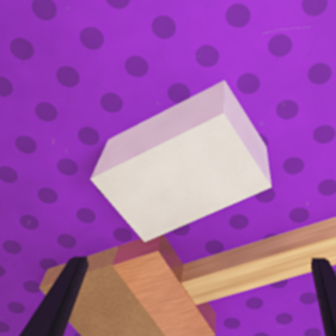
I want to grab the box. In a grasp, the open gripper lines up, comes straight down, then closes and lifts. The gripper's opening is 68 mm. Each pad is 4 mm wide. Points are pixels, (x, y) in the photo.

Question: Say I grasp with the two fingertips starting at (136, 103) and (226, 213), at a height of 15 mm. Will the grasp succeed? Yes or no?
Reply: Yes
